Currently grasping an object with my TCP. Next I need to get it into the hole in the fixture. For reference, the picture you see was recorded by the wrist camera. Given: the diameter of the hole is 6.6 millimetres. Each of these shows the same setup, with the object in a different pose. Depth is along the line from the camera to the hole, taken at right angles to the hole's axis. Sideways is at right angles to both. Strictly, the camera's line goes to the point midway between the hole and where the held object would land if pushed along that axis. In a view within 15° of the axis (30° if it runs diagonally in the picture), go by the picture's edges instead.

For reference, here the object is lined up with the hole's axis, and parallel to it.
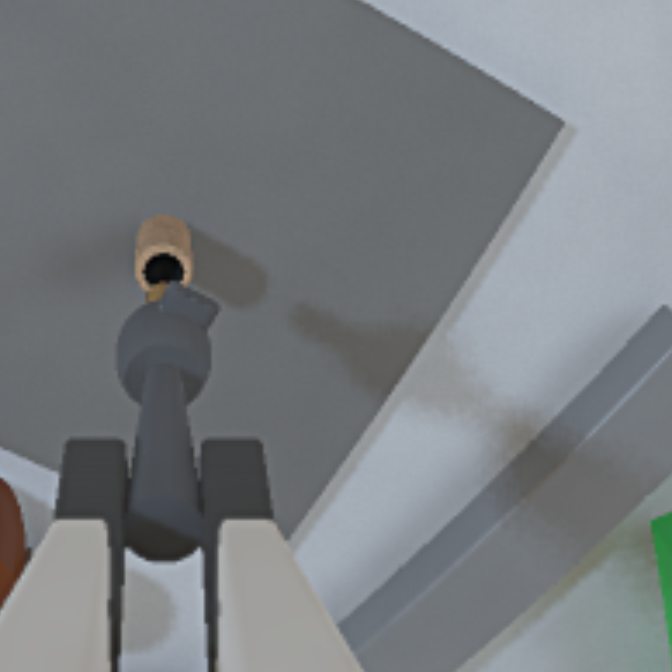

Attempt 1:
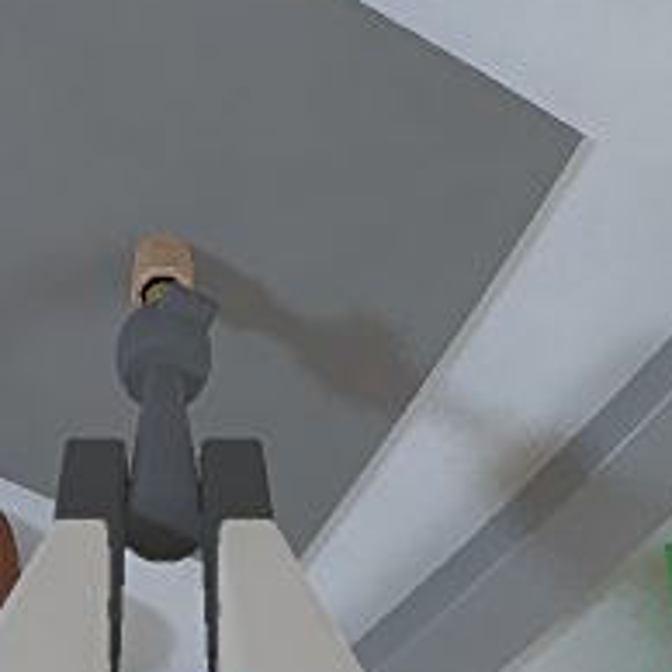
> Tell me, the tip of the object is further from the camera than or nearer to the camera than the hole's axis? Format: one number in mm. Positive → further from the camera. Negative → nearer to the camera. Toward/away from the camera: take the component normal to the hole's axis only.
0.1
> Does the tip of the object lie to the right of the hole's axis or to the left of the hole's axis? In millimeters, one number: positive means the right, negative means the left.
0.1
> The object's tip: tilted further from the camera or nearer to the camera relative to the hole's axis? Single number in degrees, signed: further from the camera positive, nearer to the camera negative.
0
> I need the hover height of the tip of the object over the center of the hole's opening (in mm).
1.3

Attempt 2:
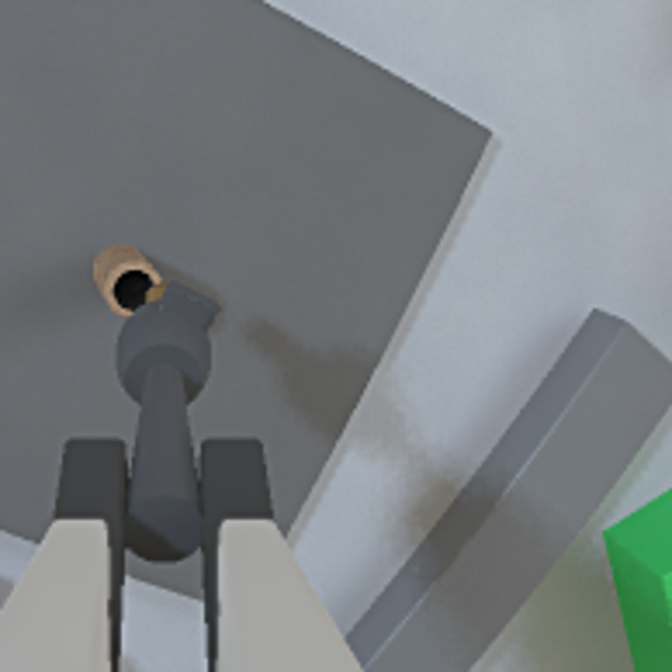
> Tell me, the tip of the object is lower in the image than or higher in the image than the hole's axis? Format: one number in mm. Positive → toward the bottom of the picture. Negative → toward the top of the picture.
-0.2
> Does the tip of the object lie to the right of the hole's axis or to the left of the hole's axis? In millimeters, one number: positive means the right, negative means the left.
3.5
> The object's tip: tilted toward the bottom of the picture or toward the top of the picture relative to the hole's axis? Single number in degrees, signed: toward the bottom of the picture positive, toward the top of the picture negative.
-10
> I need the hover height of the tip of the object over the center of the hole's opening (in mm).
7.7

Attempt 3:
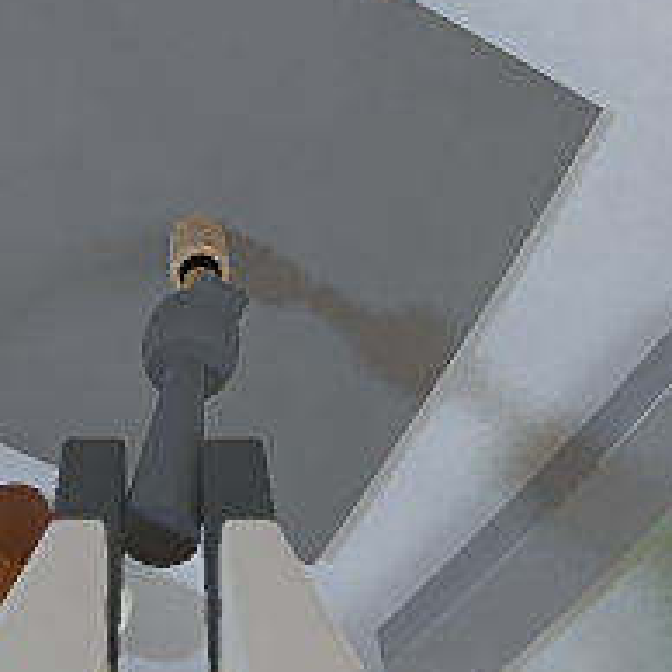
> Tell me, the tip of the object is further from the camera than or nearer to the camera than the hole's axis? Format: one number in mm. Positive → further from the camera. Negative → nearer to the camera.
-1.2
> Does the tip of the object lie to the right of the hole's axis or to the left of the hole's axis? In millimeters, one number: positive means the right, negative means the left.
0.1
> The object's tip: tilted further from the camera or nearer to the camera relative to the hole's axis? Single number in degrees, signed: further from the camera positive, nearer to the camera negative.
-3
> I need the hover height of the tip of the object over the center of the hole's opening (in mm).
6.9

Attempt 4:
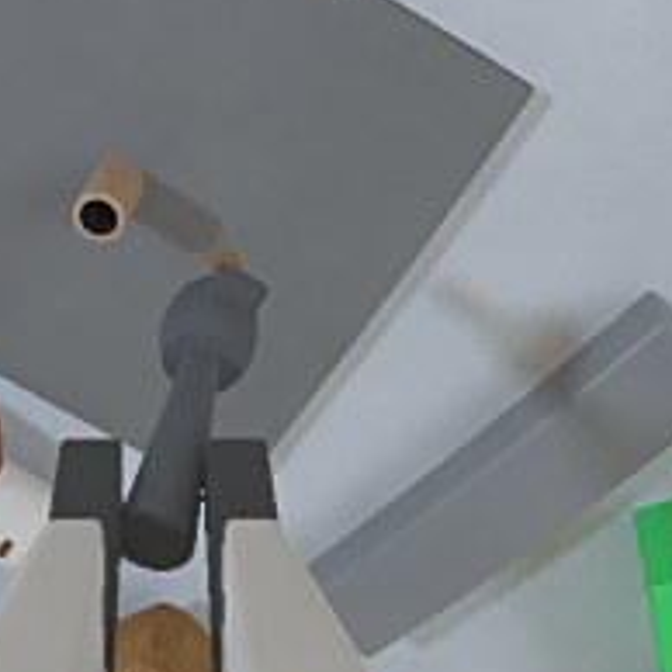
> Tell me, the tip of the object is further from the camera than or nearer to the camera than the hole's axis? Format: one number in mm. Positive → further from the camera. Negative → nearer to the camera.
-10.8
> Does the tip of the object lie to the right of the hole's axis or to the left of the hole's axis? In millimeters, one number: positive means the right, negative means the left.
22.6
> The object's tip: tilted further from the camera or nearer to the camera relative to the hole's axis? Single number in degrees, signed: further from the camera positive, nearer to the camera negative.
-1
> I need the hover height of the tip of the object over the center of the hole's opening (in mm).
16.7

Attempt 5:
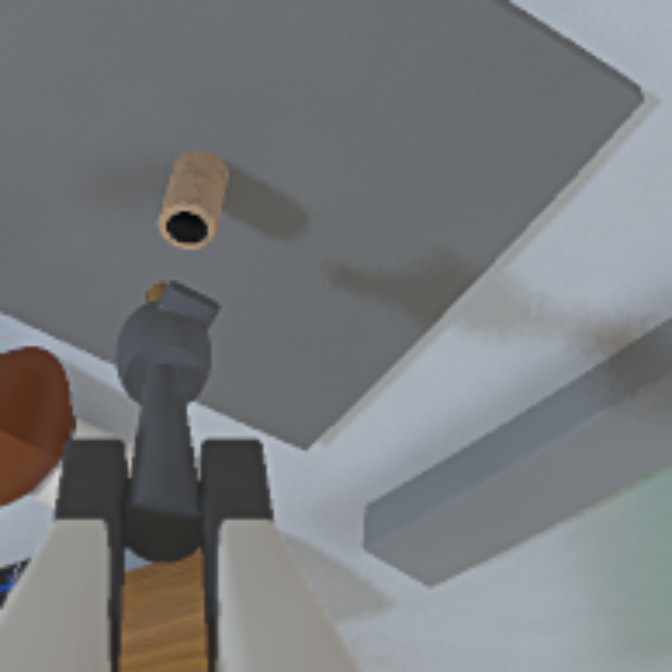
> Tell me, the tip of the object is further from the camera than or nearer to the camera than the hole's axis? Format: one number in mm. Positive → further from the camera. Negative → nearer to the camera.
4.8
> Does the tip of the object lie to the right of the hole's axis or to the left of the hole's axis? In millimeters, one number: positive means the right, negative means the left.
-0.9
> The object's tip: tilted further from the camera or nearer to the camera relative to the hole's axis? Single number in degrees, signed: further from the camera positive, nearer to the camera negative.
21
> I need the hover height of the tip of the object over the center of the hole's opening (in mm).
12.7

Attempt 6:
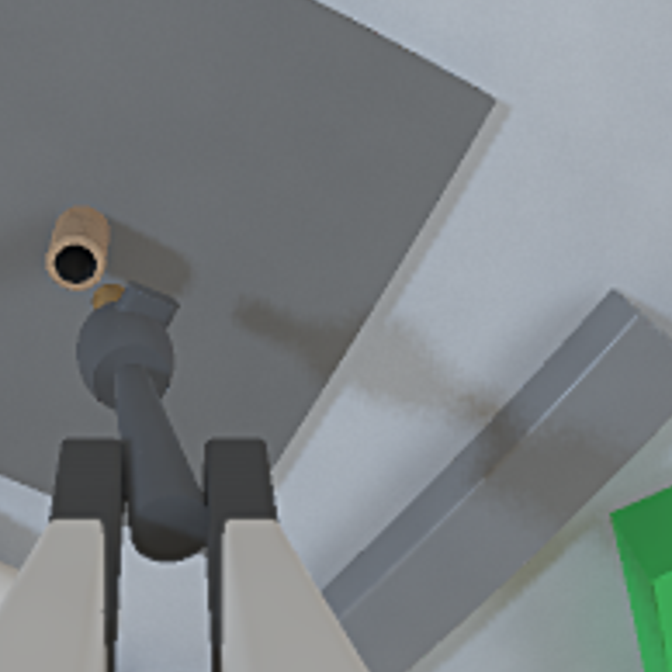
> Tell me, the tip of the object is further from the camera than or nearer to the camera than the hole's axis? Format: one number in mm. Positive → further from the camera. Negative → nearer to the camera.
1.7
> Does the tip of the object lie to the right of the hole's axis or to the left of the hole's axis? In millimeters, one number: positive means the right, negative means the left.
6.5
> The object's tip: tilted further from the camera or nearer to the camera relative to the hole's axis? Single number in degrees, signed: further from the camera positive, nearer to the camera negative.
2
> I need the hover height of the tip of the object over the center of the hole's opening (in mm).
8.3

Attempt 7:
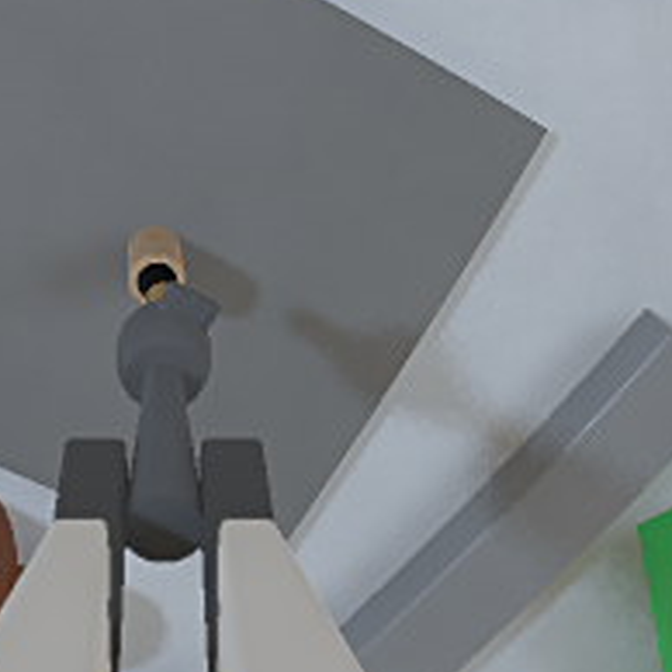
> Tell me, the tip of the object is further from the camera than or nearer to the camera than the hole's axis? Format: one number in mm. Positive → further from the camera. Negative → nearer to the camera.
-1.5
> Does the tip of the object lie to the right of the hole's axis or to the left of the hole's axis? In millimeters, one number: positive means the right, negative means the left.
0.8
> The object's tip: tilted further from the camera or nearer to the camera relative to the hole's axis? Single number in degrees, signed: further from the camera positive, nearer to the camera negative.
-2
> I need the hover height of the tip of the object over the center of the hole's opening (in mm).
11.7
